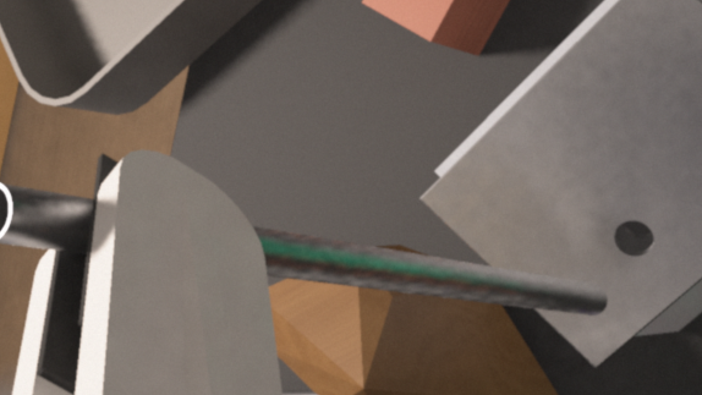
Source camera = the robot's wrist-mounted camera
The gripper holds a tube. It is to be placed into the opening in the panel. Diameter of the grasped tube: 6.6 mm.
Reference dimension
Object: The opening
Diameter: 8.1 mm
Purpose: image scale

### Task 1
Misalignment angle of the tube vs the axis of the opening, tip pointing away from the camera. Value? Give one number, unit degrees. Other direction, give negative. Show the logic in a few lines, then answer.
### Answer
Tip at (591, 299)
50 mm back along its center line: (480, 283)
If it were straight, that would be at (560, 382)
The difference has a component of 54.9 px closer to the camera
At about 5.38 px/mm, that's 54.9 / 5.38 = 10.2 mm
Its rear end leans asin(10.2 / 50) = 12° that way, so its tip points farther from the camera
Answer: 12
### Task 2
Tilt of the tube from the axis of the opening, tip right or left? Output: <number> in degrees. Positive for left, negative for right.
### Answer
-21
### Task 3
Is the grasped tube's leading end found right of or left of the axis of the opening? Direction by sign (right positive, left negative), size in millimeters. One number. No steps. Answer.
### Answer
-3.9
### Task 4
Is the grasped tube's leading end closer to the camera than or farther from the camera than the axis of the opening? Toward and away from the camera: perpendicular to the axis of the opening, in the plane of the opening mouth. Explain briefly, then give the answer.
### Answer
Tip at (591, 299), opening at (633, 238)
Gap along the axis ≈ 23.3 mm
Pushed straight in, it lands at (602, 270)
Its miss has a component of 40.2 px farther from the camera
Scale that way ≈ 4.3 px/mm
Offset = 40.2 / 4.3 = 9.3 mm
Answer: Farther
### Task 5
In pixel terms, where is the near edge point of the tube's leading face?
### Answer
(598, 285)
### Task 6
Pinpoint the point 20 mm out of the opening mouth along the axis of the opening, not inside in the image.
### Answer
(626, 261)
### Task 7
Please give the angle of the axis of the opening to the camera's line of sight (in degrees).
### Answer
15°
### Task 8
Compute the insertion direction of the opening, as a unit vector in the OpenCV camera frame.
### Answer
[0.46, -0.11, 0.88]
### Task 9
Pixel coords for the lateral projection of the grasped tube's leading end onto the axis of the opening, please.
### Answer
(625, 265)
